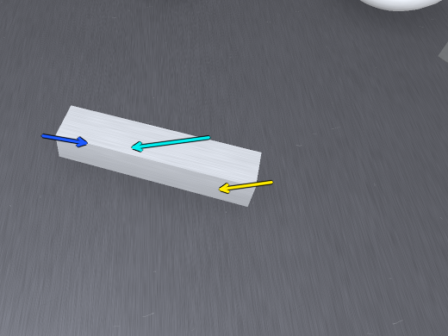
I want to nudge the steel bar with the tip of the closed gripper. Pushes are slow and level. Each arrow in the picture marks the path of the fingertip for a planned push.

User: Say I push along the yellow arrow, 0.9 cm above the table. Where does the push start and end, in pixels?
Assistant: From (271, 182) to (220, 189)

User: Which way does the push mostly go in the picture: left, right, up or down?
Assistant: left

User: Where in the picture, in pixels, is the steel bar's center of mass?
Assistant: (156, 154)

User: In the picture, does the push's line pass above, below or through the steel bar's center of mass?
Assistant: Below it

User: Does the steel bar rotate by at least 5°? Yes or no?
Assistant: Yes
